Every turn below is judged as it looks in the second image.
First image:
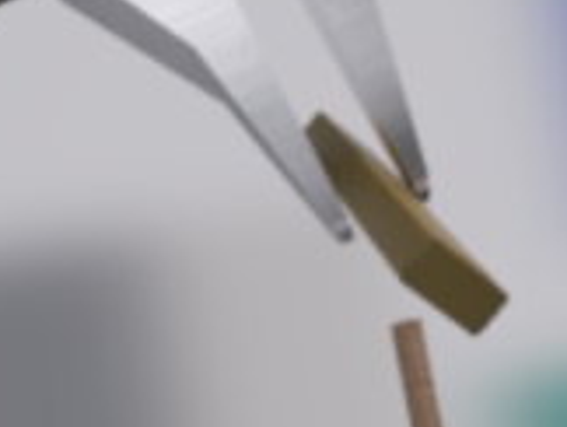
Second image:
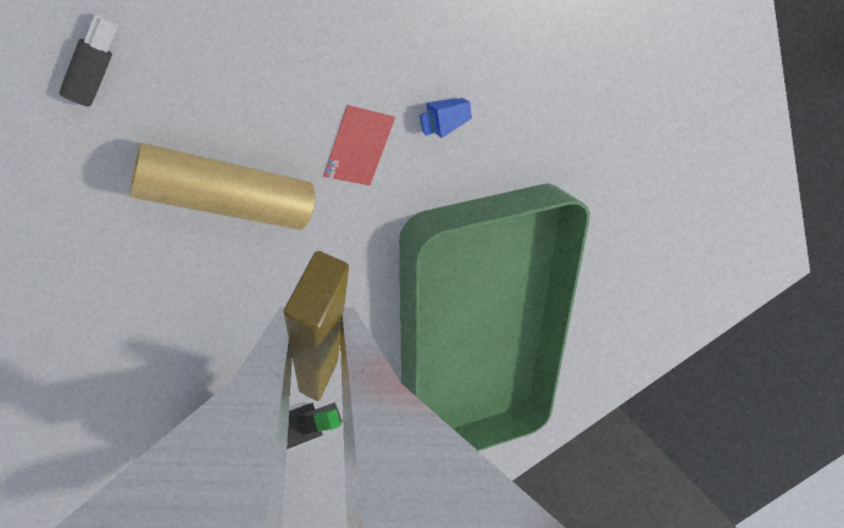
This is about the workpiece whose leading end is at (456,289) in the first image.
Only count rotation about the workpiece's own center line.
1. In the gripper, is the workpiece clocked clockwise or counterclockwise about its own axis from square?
clockwise
